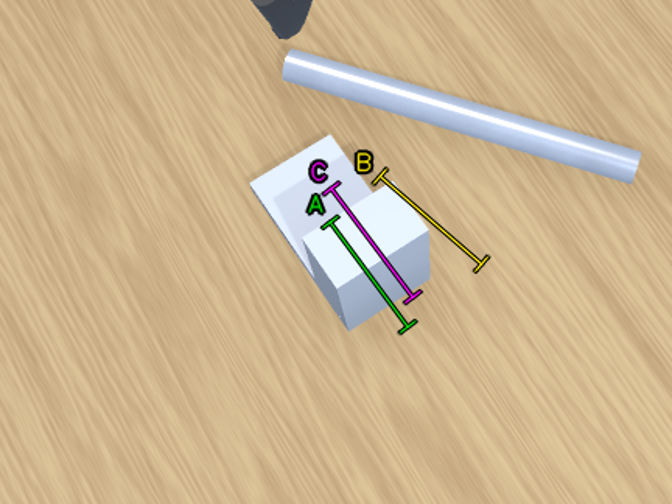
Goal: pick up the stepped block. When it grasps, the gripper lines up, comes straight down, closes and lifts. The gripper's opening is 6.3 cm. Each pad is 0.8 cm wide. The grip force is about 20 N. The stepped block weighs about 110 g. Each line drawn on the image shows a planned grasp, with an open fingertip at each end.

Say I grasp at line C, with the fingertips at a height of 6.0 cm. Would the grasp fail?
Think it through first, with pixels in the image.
Open fingertips: (331, 188) and (412, 297)
Way in: clear.
The fingers overlap it by 0.7 cm from their tips.
Width at the pads: 2.7 cm
Once gripped, the pads press on it head-on.
Weight: about 110 g
Center of mass: (358, 246), 1.0 cm horizontally from the middle of where it's gripped
The pads can hold that.
Answer: No.
